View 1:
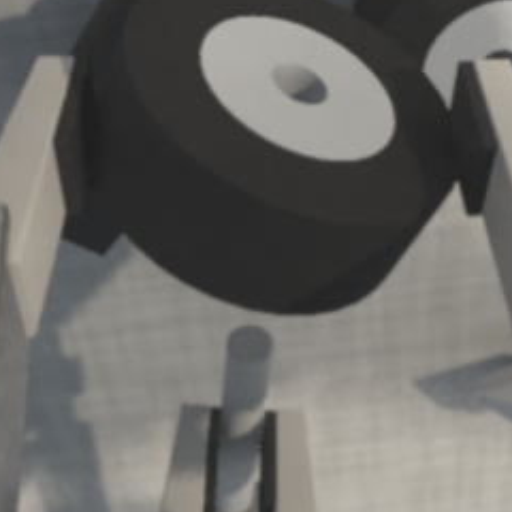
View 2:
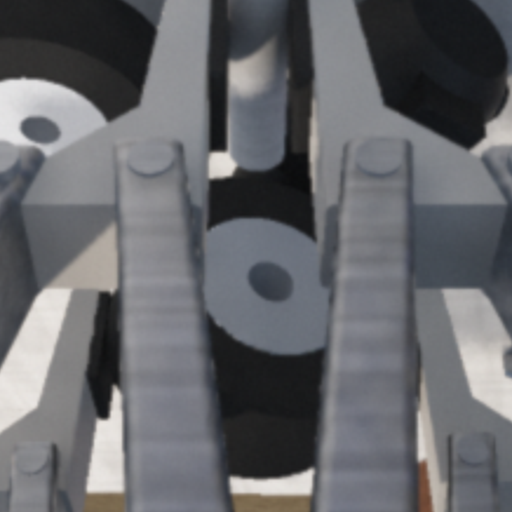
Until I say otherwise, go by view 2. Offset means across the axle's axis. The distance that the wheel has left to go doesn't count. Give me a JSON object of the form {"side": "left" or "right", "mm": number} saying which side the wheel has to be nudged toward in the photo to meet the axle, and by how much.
{"side": "left", "mm": 2.7}

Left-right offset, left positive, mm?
-2.7 mm

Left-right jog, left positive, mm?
2.7 mm

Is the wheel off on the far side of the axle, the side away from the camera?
Yes

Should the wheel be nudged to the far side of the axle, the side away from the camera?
No

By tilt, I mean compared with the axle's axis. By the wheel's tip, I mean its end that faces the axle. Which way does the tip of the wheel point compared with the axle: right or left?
Right

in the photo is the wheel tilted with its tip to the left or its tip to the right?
right
